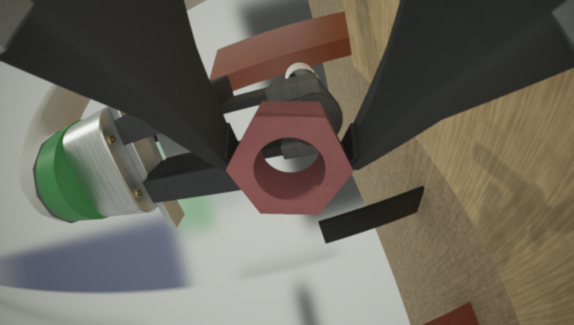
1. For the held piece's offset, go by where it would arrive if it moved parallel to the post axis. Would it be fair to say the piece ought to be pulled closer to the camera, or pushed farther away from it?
pulled

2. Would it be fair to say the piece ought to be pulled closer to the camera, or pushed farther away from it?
pulled

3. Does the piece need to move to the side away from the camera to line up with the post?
No

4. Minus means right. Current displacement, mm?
11.8 mm
